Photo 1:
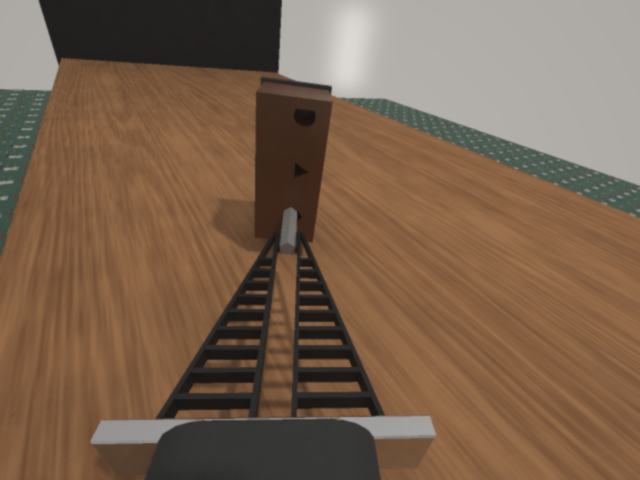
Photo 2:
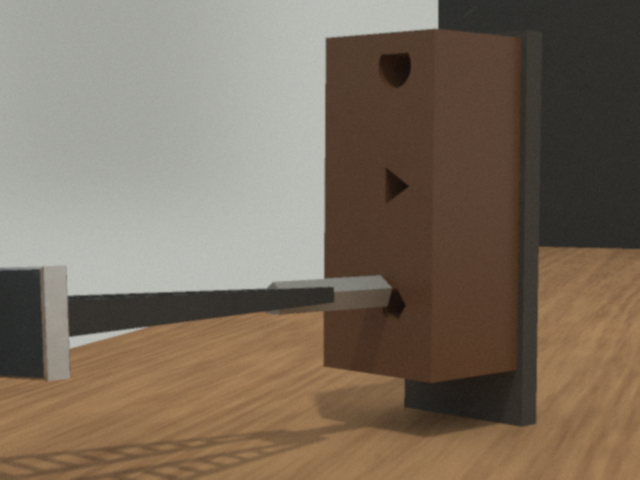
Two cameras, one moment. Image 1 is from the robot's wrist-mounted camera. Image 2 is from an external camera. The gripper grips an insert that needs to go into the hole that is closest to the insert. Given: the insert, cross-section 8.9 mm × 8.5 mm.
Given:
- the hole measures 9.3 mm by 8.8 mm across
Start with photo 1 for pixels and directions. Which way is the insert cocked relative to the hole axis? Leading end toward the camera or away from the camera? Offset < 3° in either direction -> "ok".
ok
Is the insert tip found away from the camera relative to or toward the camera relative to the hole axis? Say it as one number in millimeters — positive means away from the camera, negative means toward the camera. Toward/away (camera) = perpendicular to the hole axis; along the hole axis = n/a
-3.5
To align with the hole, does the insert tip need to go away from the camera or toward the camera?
Away
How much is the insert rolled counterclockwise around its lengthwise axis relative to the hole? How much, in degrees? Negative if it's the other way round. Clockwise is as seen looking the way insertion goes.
18.2
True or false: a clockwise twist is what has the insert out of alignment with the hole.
False
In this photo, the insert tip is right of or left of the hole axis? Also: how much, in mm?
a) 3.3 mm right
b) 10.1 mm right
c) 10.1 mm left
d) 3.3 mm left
d
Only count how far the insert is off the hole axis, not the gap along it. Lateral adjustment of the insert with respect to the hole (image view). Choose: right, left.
Right
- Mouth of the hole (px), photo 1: (295, 216)
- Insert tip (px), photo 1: (290, 213)
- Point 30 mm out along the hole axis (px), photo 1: (293, 242)
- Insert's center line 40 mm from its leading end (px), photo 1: (287, 247)
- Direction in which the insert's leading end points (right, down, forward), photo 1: [-0.04, -0.55, 0.83]
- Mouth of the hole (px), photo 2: (392, 304)
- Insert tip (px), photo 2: (380, 292)
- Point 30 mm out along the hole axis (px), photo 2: (316, 311)
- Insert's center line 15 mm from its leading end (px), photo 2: (342, 294)
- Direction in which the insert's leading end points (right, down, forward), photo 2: [0.71, -0.02, 0.70]
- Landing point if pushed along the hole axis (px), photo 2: (383, 291)
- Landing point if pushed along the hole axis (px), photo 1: (290, 212)
